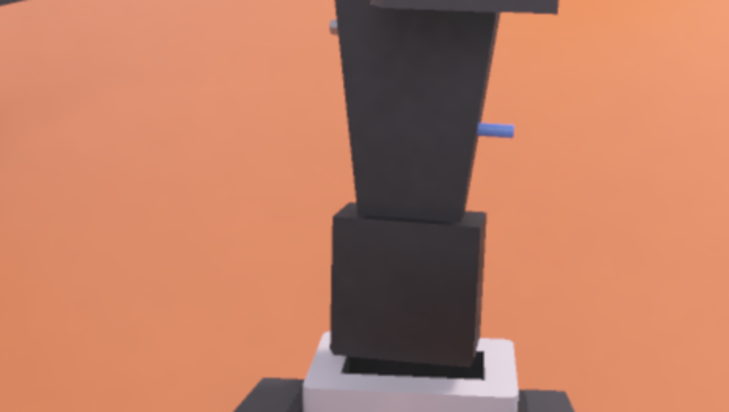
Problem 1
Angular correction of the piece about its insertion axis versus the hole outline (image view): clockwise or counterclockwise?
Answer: counterclockwise

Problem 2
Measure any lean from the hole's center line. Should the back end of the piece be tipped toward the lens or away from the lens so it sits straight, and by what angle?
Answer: Toward the lens, 3°

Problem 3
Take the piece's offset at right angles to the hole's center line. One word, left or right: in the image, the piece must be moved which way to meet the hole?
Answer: right

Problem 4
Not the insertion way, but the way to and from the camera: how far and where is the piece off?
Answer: 1.5 mm too close to the camera

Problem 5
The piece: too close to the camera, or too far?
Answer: Too close

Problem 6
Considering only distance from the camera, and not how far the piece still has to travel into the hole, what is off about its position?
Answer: It is too close to the camera
